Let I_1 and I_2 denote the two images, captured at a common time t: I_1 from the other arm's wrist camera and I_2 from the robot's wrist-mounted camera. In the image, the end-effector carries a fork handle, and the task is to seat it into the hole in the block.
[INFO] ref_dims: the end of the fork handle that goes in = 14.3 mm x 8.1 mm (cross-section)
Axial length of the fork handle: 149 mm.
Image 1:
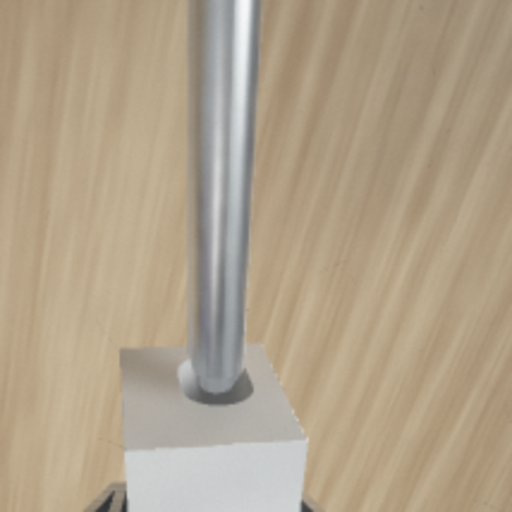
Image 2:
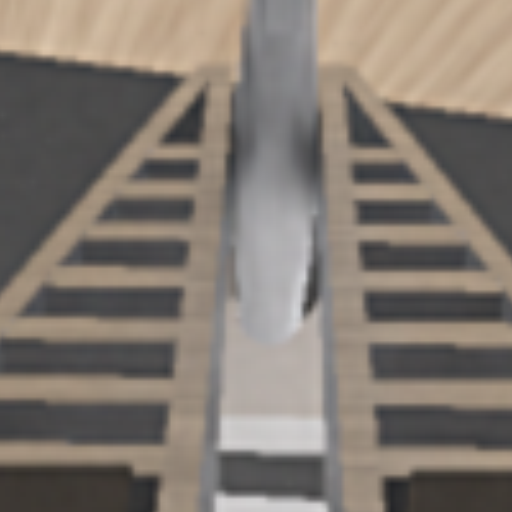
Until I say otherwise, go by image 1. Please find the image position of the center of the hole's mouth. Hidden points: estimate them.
(214, 379)
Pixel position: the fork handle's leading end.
(214, 380)
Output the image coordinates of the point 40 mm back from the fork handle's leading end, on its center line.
(221, 106)
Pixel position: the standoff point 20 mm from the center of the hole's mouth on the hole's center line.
(217, 265)
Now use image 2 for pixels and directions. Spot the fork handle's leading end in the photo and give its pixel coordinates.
(270, 296)
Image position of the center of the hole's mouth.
(277, 259)
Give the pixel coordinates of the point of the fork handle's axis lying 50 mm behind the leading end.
(274, 187)
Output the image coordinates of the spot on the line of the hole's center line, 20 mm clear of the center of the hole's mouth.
(279, 219)
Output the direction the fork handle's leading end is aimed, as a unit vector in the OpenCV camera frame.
[-0.01, 0.42, 0.91]
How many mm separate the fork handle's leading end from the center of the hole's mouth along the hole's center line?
2.7 mm
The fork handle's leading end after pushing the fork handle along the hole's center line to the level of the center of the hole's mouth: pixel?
(270, 300)
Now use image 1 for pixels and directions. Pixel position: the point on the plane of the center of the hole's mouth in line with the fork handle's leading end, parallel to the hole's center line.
(214, 395)
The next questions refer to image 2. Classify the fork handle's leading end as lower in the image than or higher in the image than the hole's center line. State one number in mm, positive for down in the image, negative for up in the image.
5.7
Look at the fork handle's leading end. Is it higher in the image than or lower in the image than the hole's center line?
Lower
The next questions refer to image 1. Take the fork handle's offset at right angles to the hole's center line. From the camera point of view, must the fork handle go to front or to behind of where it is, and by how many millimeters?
To behind, 5.7 mm
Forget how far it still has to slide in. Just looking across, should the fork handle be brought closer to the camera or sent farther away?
farther away
